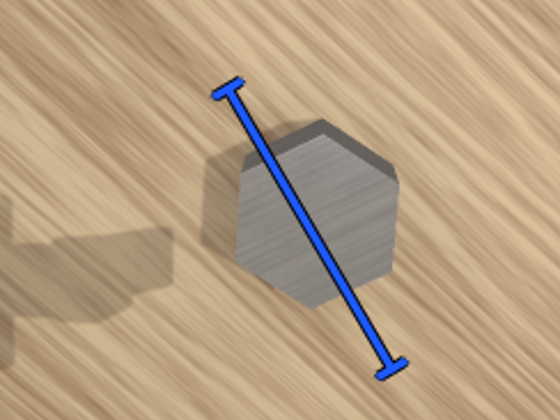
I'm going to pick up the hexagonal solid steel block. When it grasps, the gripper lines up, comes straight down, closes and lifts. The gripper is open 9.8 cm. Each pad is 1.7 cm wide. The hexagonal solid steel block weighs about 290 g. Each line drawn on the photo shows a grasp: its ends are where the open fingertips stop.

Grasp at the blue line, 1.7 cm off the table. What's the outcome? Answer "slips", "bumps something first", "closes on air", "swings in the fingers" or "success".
success
